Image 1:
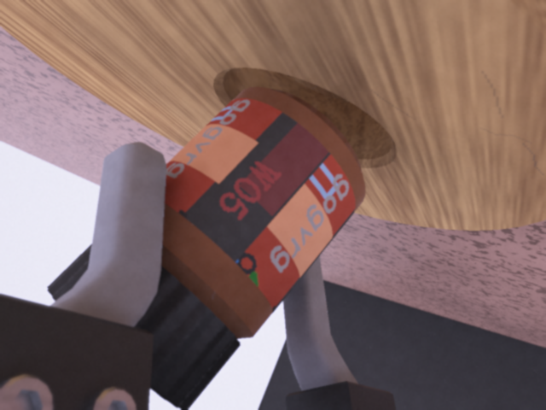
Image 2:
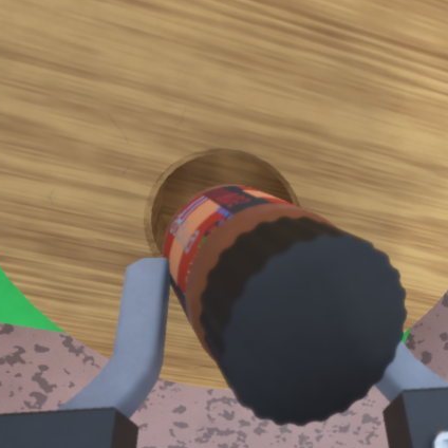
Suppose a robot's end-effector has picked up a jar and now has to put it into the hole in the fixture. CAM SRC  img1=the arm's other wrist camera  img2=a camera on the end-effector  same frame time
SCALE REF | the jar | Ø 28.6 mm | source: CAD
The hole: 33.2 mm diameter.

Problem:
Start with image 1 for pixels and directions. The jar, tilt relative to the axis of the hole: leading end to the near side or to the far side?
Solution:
Far side
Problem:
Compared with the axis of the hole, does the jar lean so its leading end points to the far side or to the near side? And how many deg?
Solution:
Far side, 10.1°
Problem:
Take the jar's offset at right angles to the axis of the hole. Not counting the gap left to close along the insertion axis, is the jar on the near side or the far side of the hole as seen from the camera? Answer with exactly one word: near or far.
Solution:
near
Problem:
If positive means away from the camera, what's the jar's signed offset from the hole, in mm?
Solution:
-2.6 mm
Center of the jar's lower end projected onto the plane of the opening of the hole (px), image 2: [228, 240]
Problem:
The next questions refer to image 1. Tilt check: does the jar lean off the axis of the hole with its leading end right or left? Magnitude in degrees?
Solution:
Right, 17.7°
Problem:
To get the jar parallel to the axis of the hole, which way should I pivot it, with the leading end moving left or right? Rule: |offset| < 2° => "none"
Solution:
Left
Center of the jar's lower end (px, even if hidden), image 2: [227, 248]
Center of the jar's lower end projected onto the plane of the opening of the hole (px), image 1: [313, 123]
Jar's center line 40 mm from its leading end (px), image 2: [306, 320]
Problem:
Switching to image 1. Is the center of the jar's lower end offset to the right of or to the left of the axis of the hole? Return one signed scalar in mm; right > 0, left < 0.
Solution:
1.7
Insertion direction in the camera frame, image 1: [0.39, -0.91, 0.16]
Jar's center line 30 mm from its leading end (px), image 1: [188, 272]
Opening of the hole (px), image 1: [302, 124]
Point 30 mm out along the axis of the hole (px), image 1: [238, 275]
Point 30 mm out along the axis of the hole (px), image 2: [214, 289]
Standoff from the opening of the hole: 4.4 mm
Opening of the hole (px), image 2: [224, 228]
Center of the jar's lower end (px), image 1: [304, 145]
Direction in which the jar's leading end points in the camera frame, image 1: [0.63, -0.71, 0.32]
